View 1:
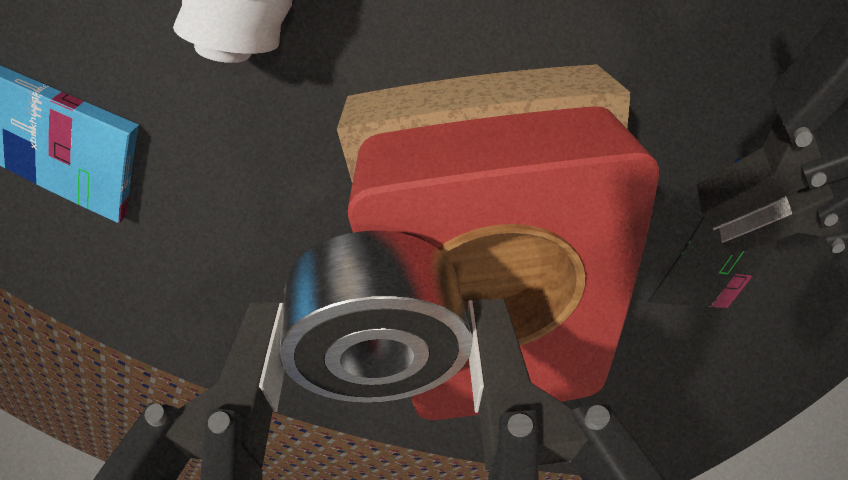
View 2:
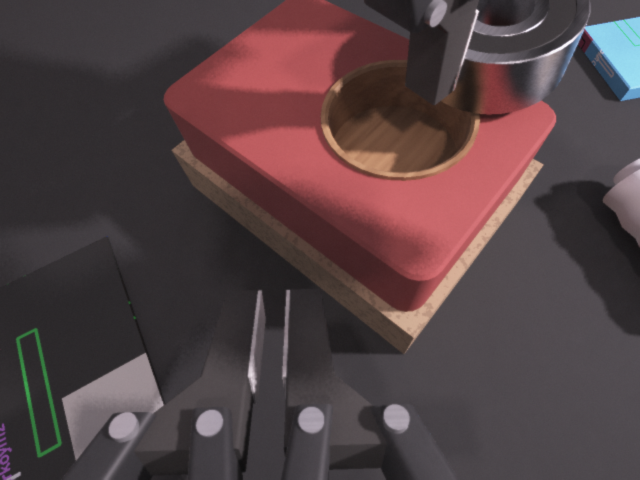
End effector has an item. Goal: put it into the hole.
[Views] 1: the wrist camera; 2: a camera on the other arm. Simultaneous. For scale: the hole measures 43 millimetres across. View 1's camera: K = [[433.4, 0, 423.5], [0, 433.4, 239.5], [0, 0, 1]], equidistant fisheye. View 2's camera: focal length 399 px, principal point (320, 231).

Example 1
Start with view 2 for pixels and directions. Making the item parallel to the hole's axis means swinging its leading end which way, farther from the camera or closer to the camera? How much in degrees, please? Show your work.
If it were straight, the item would be seen about 53° from end-on
It's seen about 49° from end-on
Its rear end leans 53 - 49 = 4° closer to the camera, so its leading end points farther from the camera
=> 4° closer
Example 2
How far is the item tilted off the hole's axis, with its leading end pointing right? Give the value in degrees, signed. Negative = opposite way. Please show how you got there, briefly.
Leading end at (488, 61)
10 mm back along its center line: (495, 33)
If it were straight, that would be at (499, 32)
The difference has a component of 3.6 px left
At about 3.62 px/mm, that's 3.6 / 3.62 = 1.0 mm
Its rear end leans asin(1.0 / 10) = 6° that way, so its leading end points right
=> 6
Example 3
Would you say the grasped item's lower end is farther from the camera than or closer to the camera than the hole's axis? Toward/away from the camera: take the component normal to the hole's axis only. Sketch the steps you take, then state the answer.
View 2: leading end at (488, 61), hole at (398, 113)
View 1: leading end at (371, 296), hole at (499, 299)
Let g be the gap along the axis, d the offset away from view 2's camera, and s the offset to the right in view 2
s ≈ 22.3 mm
In view 2 it looks 18.0 mm out along the axis: 0.7 g + 0.71 d - 0.09 s = 18.0
In view 1 it looks -30.0 mm across the axis (right is positive): -0.96 d - 0.28 s = -30.0
Solving: g = 3.5 mm, d = 24.7 mm
=> Farther
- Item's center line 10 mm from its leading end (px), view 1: (374, 329)
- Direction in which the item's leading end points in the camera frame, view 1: [-0.14, -0.67, 0.73]
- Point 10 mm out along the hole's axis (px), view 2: (402, 87)
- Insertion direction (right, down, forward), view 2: [0.07, 0.47, 0.88]
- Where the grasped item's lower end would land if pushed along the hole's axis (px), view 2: (485, 70)
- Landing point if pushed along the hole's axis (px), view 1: (372, 286)
